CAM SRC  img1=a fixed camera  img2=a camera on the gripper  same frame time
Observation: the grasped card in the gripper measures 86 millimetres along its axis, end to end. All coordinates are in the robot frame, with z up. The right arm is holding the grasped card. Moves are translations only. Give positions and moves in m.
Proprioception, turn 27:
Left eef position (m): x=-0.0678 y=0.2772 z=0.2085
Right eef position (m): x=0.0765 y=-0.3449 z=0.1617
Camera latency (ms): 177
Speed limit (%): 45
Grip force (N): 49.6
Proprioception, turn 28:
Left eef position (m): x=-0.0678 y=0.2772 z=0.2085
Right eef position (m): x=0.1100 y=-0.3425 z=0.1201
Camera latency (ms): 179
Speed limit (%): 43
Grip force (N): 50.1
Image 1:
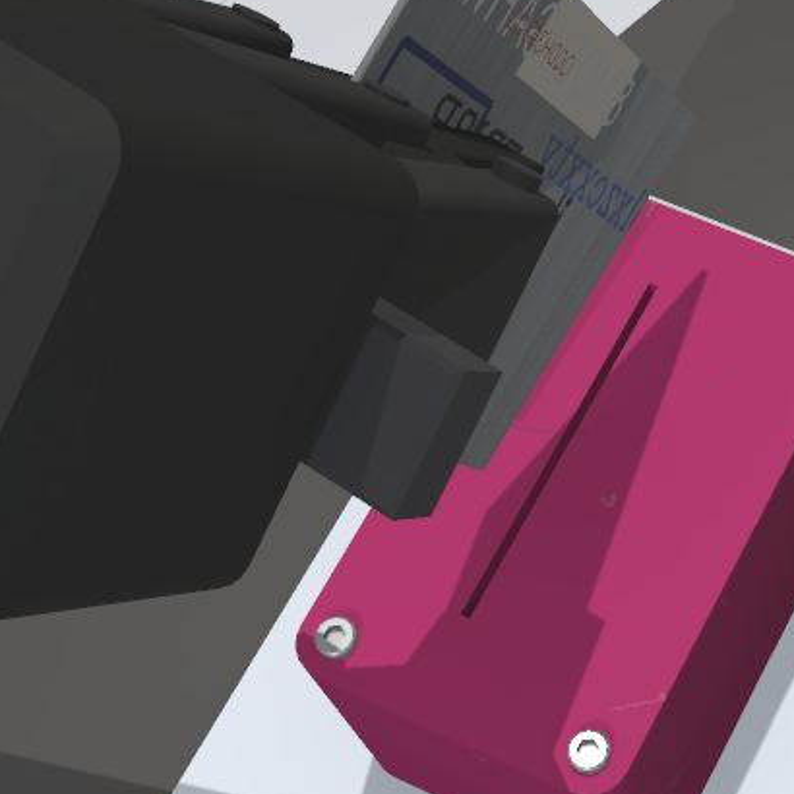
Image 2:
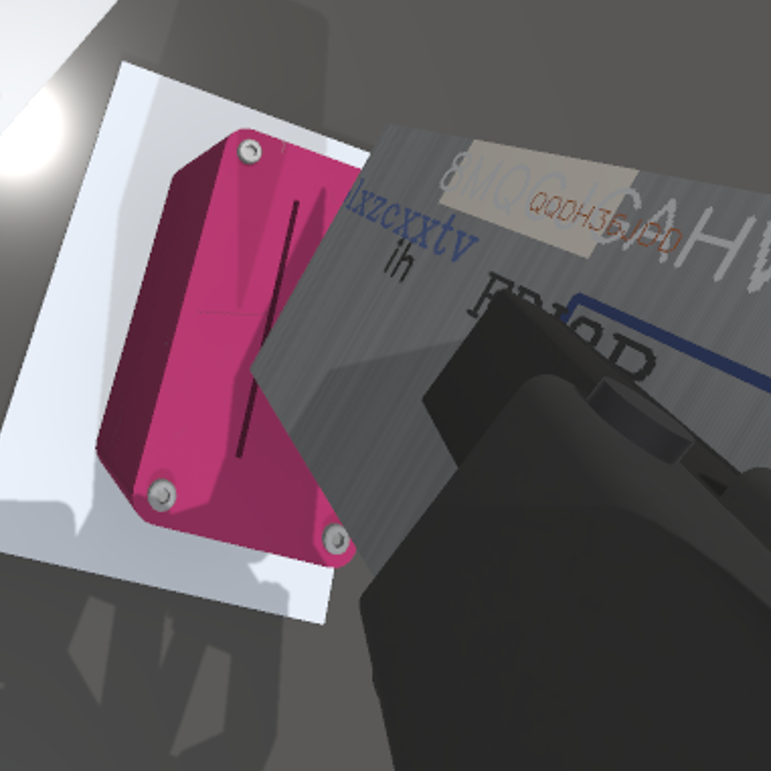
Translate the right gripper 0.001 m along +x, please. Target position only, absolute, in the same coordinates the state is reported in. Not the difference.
x=0.1110 y=-0.3425 z=0.1201
